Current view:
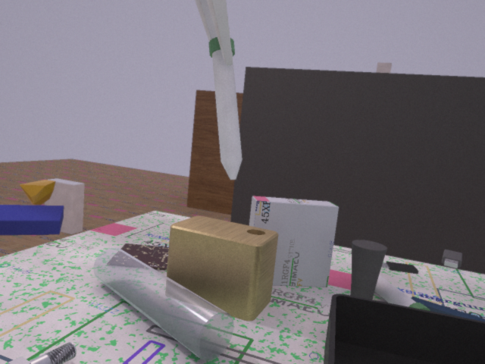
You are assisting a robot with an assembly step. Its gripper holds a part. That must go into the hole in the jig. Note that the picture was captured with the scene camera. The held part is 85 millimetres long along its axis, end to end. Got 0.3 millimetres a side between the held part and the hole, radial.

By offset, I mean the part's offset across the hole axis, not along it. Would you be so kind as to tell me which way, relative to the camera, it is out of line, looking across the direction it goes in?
Toward the camera
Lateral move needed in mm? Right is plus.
18.1 mm
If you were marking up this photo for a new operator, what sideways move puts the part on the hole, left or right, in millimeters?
Right, 18.1 mm
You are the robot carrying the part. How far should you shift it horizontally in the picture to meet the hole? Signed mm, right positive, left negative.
+18.1 mm
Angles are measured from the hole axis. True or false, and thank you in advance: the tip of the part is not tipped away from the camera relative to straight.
True
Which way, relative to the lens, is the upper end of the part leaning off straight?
Away from the lens
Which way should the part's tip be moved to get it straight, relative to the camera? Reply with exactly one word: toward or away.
away
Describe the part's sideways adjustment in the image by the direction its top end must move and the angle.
Right, 11°
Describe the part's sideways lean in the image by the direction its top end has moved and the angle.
Left, 11°
